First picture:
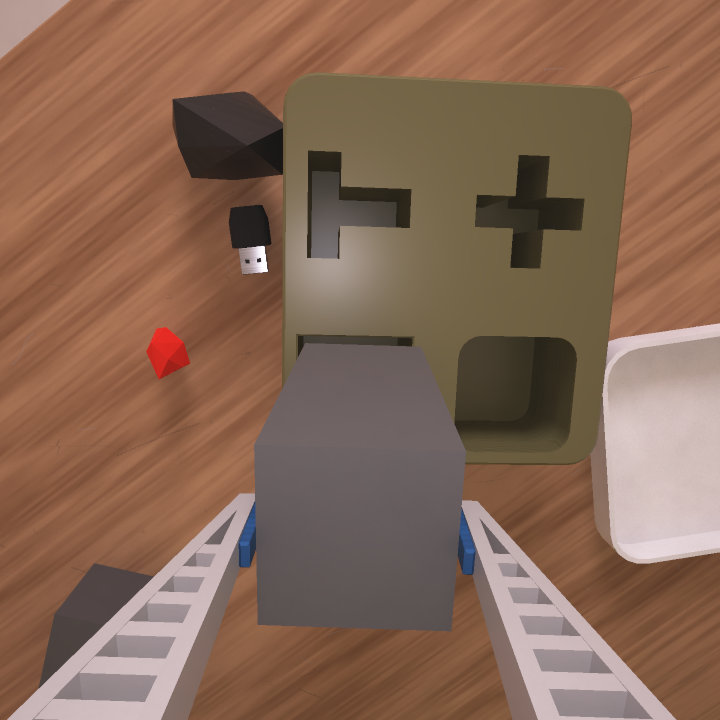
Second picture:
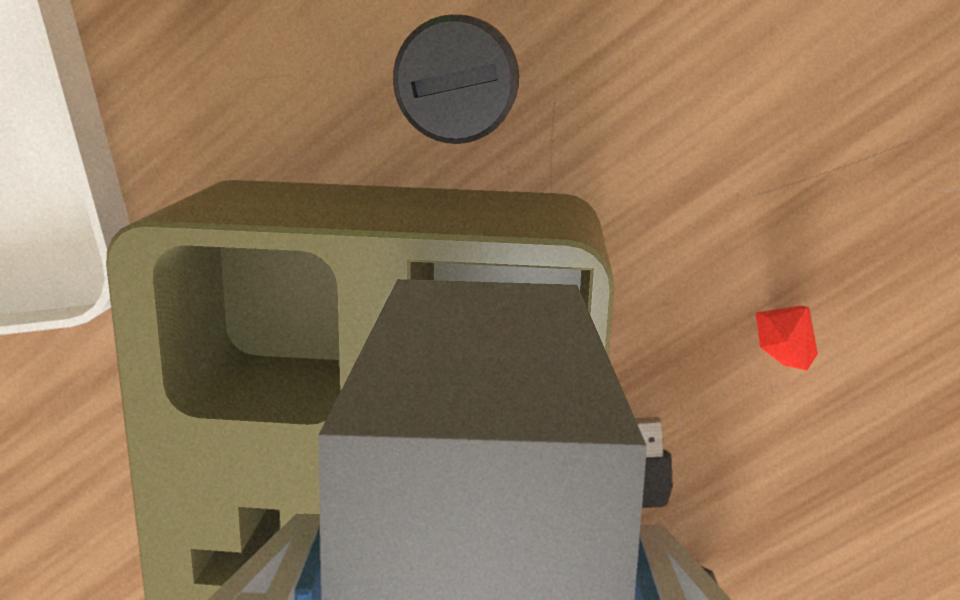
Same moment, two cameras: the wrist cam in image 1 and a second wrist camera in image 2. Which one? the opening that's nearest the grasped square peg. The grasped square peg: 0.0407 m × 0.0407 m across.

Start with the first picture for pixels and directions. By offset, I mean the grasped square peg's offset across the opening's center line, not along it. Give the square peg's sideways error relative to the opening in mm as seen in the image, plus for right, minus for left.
+2.2 mm

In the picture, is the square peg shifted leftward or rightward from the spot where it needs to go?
It's shifted rightward.

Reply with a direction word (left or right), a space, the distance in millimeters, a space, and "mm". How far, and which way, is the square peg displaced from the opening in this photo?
right 2.2 mm

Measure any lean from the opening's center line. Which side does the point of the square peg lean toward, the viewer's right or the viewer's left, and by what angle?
The viewer's right, 4°

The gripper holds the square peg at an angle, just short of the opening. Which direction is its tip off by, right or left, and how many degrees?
Right, 4 degrees

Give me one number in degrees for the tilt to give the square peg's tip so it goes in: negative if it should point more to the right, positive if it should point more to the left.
+4°

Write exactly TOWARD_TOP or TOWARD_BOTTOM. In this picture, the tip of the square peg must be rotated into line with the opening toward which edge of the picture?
TOWARD_BOTTOM

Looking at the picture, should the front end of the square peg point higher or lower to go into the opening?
lower

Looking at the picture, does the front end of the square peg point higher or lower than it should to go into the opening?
higher
